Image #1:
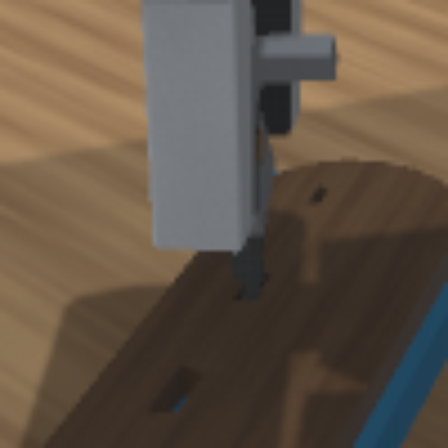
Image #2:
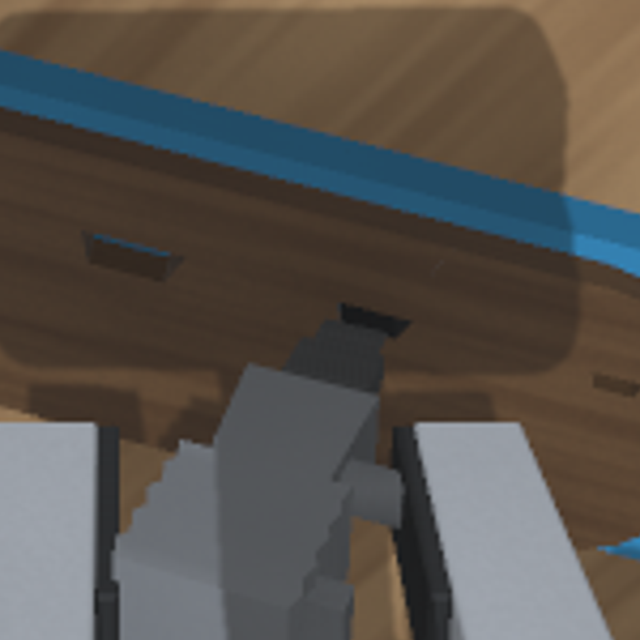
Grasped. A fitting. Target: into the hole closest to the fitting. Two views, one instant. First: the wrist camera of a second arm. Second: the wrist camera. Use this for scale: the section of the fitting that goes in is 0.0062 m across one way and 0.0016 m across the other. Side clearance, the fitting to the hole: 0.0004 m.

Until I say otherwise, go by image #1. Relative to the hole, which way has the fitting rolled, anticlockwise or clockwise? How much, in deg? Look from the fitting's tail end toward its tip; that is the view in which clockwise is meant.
anticlockwise, 12°
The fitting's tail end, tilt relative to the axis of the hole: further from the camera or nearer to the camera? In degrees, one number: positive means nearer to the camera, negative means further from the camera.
15
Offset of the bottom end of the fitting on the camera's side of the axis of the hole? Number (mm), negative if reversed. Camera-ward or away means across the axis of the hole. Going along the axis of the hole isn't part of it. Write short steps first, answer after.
Image #1: tip at [256, 284], hole at [253, 285]
Image #2: tip at [356, 332], hole at [371, 321]
Let g be the gap along the axis, d the offset away from image #1's camera, and s the offset to the right in image #1
s ≈ 0.4 mm
In image #1 it looks 0.1 mm out along the axis: 0.85 g + 0.52 d = 0.1
In image #2 it looks -1.4 mm across the axis (right is positive): 0.99 d + 0.13 s = -1.4
Solving: g = 1.0 mm, d = -1.5 mm
Answer: 1.5
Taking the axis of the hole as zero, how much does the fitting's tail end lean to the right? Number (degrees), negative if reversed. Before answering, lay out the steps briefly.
Tip at [256, 284]
10 mm back along its center line: [243, 227]
If it were straight, that would be at [252, 212]
The difference has a component of 9.2 px to the left
At about 8.5 px/mm, that's 9.2 / 8.5 = 1.1 mm
Its tail end leans asin(1.1 / 10) = 6° that way, so its tip points to the right
Answer: -6
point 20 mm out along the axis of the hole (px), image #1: [244, 139]
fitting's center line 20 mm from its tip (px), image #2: [291, 453]
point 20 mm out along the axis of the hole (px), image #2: [374, 463]
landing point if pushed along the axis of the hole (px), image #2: [356, 326]
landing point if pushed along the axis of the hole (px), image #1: [257, 291]
